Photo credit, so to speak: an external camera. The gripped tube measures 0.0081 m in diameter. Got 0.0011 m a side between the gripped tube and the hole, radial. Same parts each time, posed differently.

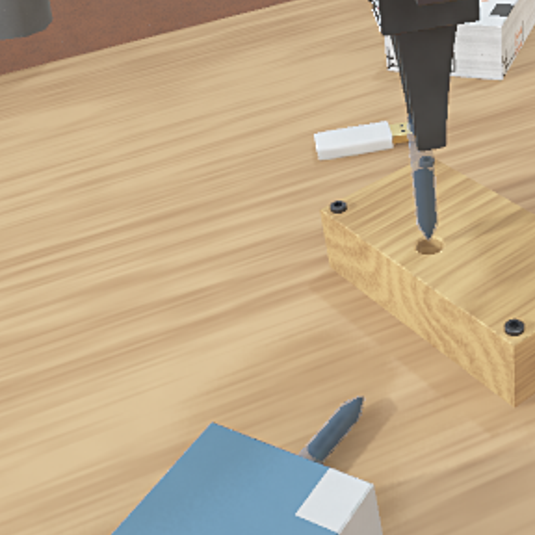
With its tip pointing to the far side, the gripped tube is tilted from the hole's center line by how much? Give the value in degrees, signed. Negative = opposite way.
0.0
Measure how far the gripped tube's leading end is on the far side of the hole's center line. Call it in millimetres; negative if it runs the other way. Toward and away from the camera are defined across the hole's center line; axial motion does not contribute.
0.0
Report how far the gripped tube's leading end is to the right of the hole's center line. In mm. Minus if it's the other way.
0.0
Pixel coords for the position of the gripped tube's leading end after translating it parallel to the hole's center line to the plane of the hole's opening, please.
(429, 245)
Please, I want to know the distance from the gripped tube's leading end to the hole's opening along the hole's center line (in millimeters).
2.7 mm

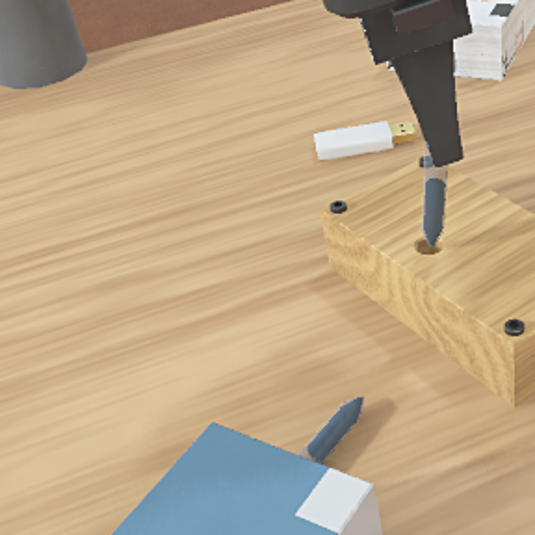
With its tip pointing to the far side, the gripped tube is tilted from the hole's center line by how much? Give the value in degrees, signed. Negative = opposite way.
5.9
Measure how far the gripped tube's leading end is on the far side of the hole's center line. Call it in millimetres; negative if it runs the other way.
-4.2
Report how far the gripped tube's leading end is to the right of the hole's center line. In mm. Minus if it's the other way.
0.9
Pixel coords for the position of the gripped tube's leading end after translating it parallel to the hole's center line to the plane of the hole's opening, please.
(432, 251)
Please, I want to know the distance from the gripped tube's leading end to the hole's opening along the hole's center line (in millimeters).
2.8 mm
